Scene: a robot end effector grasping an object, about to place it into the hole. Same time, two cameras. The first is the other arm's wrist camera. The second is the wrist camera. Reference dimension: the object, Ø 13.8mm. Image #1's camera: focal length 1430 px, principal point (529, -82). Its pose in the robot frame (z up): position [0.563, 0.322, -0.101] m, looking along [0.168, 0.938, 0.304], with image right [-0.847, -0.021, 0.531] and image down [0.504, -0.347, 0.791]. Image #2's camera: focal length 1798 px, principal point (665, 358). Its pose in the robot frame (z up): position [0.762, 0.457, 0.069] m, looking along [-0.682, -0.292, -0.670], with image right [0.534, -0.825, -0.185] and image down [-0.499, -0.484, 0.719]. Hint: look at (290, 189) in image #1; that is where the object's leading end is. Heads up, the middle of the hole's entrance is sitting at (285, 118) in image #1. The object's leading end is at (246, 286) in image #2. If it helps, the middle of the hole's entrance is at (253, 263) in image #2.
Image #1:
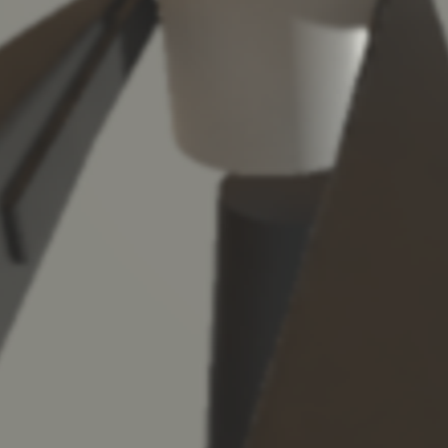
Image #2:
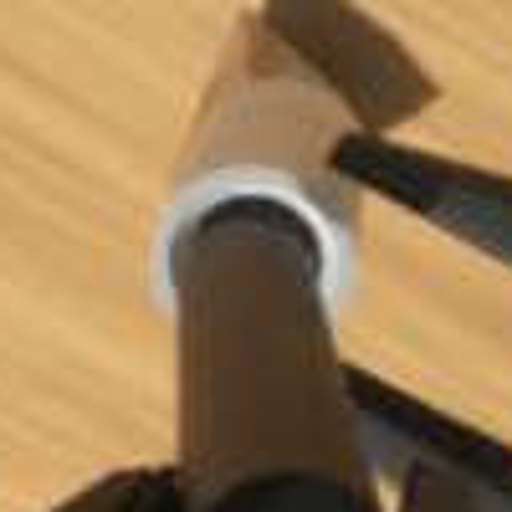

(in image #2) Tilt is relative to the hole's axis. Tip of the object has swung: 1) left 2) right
1

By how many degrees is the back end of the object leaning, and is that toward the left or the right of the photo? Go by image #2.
6°, toward the right.

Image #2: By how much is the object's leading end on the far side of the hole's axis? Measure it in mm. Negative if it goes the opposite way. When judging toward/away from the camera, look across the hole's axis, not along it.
0

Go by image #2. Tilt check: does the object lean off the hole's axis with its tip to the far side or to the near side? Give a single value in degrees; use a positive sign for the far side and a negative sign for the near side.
5

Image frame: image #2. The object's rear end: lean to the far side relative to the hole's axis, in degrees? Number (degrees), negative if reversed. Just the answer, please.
-5
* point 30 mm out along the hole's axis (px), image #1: (303, 379)
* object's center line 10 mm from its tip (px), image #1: (284, 282)
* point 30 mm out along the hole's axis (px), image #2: (224, 364)
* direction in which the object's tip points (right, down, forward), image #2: [-0.25, -0.30, 0.92]
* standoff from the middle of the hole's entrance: 8 mm
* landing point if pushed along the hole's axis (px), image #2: (253, 263)
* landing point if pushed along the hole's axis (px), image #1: (285, 118)

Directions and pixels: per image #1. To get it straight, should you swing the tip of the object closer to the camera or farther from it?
closer

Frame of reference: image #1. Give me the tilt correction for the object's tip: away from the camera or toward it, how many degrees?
Toward the camera, 4°
